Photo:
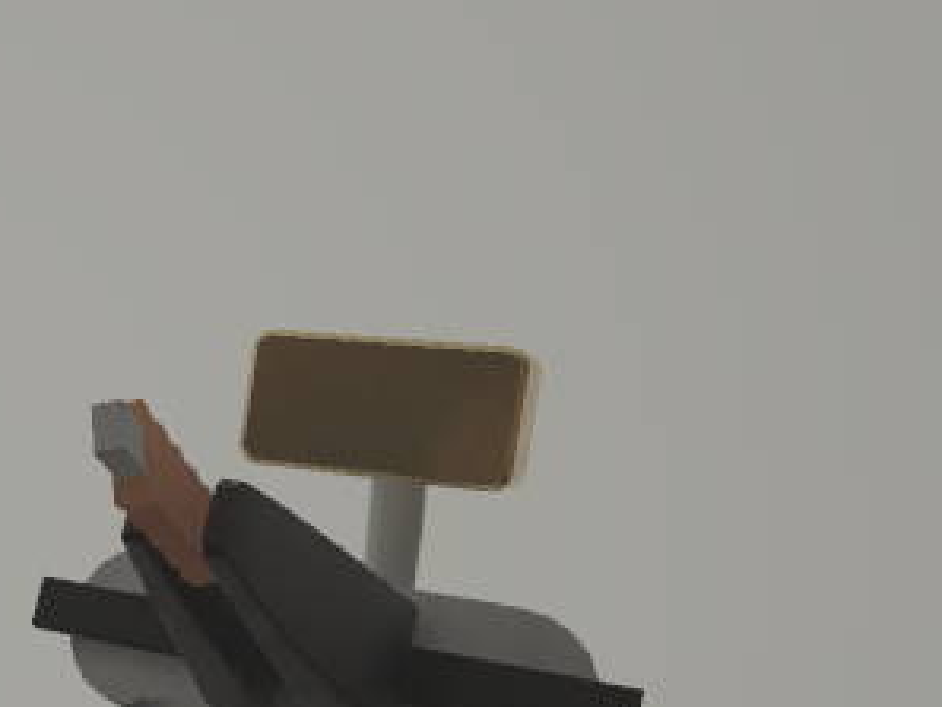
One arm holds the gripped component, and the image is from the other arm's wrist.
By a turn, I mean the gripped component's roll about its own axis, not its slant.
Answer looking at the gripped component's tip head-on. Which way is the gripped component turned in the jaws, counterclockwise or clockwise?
counterclockwise
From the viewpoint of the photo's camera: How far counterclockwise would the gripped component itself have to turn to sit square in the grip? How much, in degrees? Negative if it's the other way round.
-19
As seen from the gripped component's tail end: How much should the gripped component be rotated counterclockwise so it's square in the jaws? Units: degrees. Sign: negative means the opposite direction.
19
